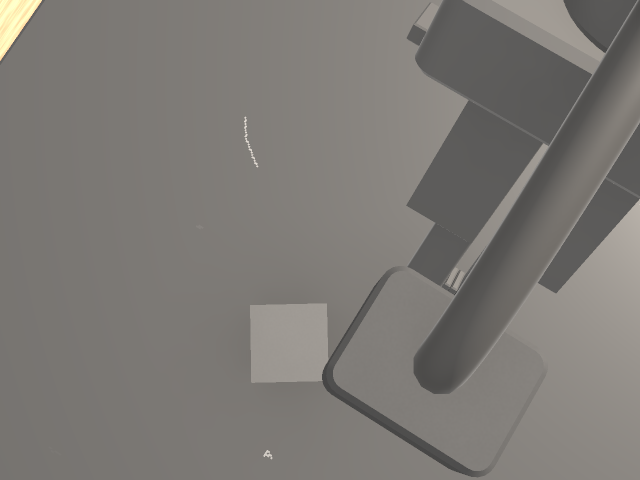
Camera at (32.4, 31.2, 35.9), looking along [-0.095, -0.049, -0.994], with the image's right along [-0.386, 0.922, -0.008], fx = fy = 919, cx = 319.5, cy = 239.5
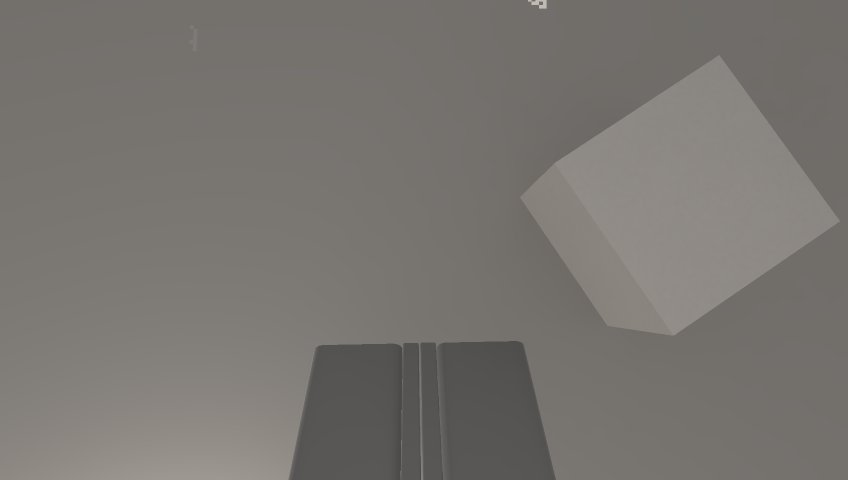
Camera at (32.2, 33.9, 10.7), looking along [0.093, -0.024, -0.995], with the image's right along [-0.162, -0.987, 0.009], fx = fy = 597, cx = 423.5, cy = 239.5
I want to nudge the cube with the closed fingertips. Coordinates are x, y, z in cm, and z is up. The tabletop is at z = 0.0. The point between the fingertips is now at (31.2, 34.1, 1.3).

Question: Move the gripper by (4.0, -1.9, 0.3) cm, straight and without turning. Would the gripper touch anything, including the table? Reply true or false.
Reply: true

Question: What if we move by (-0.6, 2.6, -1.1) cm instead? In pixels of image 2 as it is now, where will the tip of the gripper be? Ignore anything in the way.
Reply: (277, 415)
